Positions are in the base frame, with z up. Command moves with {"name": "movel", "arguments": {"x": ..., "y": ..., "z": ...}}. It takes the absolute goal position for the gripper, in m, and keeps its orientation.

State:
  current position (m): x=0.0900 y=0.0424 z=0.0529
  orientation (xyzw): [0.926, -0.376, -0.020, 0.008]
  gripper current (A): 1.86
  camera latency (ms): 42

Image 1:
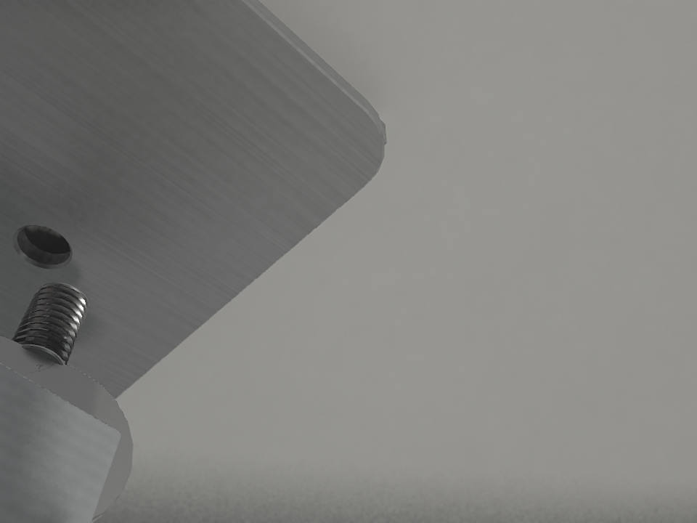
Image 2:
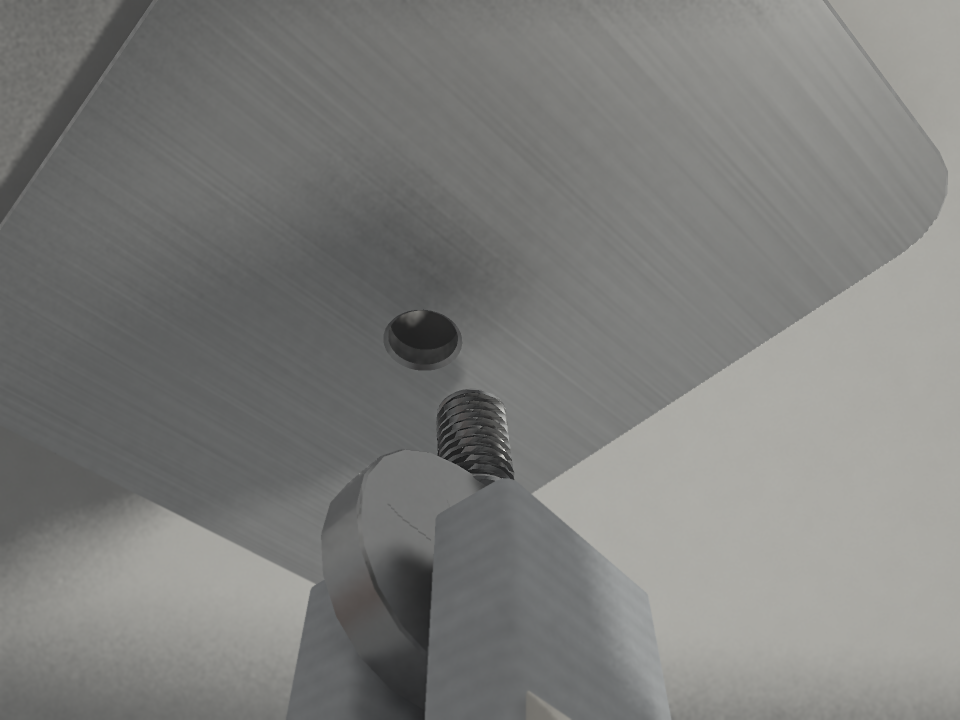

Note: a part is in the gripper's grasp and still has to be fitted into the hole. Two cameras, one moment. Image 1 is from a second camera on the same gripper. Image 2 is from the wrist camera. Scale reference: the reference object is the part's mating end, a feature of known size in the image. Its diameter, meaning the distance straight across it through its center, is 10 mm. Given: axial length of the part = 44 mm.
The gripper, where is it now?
x=0.0900 y=0.0424 z=0.0529

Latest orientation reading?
[0.926, -0.376, -0.020, 0.008]

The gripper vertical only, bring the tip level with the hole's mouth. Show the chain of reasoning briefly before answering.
Now at x=0.0900 y=0.0424 z=0.0529
Move by x=0.0000 y=0.0000 z=-0.0116
x: 0.0900 + 0.0000 = 0.0900
y: 0.0424 + 0.0000 = 0.0424
z: 0.0529 - 0.0116 = 0.0413
Answer: {"name": "movel", "arguments": {"x": 0.0900, "y": 0.0424, "z": 0.0413}}
